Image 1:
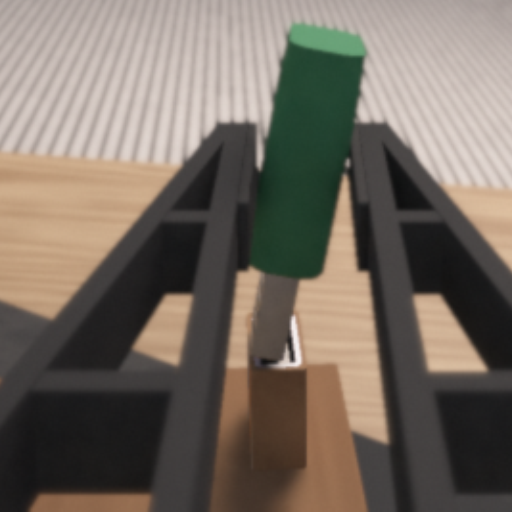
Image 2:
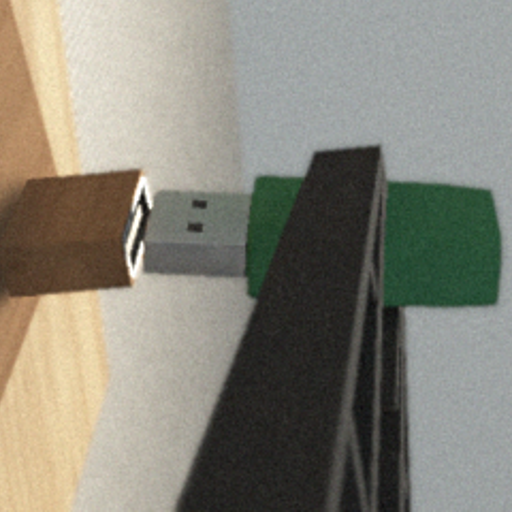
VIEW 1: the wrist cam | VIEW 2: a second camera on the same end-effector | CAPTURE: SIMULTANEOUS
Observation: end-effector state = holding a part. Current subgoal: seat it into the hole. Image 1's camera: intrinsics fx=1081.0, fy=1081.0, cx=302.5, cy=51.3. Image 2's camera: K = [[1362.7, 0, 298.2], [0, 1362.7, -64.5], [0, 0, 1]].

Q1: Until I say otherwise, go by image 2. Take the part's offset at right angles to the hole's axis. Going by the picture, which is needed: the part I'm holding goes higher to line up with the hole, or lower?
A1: higher
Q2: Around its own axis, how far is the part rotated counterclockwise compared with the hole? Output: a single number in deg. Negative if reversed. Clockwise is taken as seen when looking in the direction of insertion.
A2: -5
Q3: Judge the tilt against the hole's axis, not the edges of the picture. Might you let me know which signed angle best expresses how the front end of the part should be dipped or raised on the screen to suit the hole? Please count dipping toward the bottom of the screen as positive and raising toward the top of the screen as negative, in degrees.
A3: +8°
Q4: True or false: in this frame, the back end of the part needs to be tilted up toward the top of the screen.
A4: True
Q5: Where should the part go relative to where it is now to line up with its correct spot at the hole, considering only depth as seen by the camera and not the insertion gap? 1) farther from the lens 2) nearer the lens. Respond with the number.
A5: 1
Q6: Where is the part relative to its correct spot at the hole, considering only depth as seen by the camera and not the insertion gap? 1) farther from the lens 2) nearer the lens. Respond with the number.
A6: 2
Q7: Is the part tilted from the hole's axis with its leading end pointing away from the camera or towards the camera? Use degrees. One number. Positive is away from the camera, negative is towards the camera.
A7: -8
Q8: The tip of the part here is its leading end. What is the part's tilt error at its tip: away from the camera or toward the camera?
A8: The tip is off by 8° toward the camera.
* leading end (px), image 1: (267, 337)
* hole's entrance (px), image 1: (275, 339)
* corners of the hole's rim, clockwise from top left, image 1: (256, 317), (290, 315), (296, 363), (259, 365)
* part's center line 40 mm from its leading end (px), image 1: (326, 44)
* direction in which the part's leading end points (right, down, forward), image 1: [-0.19, 0.96, 0.21]
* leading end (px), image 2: (149, 230)
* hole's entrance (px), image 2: (138, 225)
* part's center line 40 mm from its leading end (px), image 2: (487, 245)
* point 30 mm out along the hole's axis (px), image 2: (384, 203)
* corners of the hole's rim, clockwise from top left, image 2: (143, 180), (150, 212), (132, 273), (124, 240)
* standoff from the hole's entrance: 2.2 mm
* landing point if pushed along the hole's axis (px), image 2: (131, 231)
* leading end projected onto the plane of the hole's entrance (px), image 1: (267, 351)
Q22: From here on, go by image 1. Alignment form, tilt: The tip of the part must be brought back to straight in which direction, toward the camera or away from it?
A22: The tip must be brought back 3° away from the camera.
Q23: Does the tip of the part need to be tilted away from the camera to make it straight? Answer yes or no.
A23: yes
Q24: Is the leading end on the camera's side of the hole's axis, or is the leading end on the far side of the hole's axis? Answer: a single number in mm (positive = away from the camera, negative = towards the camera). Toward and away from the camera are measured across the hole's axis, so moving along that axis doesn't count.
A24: -3.0
